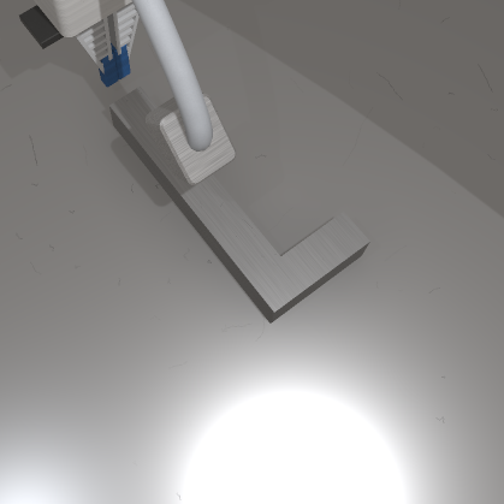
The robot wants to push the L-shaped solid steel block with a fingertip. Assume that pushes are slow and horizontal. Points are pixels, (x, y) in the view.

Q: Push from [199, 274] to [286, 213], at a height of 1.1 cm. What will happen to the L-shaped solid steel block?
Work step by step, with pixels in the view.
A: In the view, it goes mostly right.
The center of mass is at [229, 213].
The push's line passes below the center of mass.
Pushing right, below the center of mass, turns it counterclockwise.
Answer: It slides, and turns counterclockwise by about 35° (seen from above).
